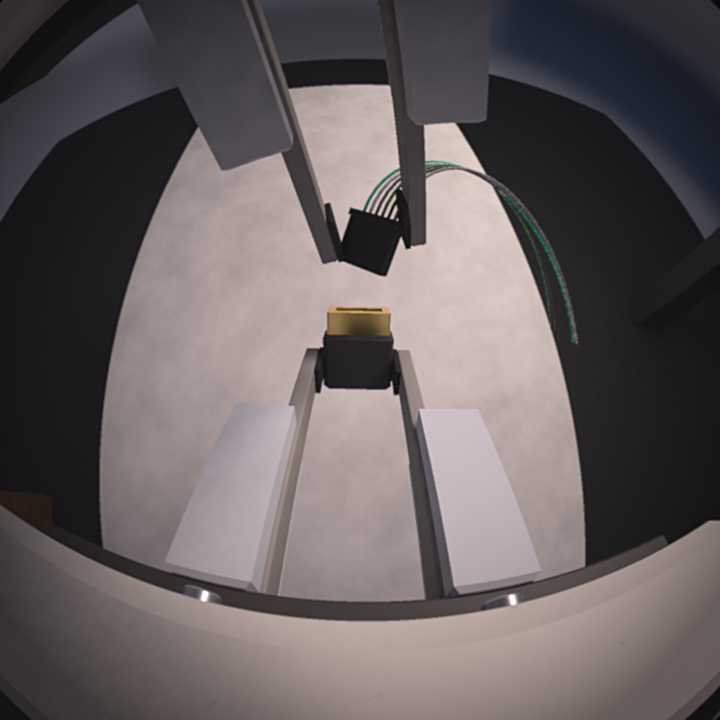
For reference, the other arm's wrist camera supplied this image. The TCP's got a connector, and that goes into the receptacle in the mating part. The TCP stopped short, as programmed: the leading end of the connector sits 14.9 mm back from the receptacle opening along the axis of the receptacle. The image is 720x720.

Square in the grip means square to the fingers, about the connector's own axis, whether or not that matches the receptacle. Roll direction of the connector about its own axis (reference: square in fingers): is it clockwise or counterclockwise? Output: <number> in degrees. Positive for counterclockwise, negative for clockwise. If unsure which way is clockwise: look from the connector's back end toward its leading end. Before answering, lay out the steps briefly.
Across its leading end, its midline runs from [339, 259] to [383, 276]
Square in the fingers, that would run from [335, 259] to [385, 276]
So it's rolled about 30° clockwise
=> -30
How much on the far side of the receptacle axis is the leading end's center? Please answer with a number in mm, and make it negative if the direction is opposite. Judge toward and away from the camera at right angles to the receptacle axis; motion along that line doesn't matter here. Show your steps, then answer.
Leading end at [360, 267], receptacle at [359, 309]
Gap along the axis ≈ 14.9 mm
Pushed straight in, it lands at [359, 318]
Its miss has a component of 8.7 px towards the camera
Scale that way ≈ 0.74 px/mm
Offset = 8.7 / 0.74 = 11.8 mm
=> -11.8
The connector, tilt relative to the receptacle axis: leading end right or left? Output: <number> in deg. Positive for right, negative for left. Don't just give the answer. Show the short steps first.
Leading end at [360, 267]
10 mm back along its center line: [372, 234]
If it were straight, that would be at [361, 232]
The difference has a component of 10.8 px right
At about 3.6 px/mm, that's 10.8 / 3.6 = 3.0 mm
Its back end leans asin(3.0 / 10) = 17° that way, so its leading end points left
=> -17
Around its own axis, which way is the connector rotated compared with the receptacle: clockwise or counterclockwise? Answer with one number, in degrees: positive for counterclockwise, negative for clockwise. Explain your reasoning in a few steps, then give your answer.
Across its leading end, its midline runs from [339, 259] to [383, 276]
Matched to the receptacle, that would run from [335, 259] to [385, 276]
So it's rolled about 30° clockwise
=> -30
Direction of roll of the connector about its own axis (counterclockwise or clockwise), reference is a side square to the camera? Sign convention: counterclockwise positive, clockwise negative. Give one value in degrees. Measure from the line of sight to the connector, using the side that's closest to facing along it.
-29
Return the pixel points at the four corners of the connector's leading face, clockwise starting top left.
[335, 259], [343, 260], [386, 277], [379, 276]
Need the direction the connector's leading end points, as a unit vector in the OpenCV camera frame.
[-0.32, 0.88, 0.36]
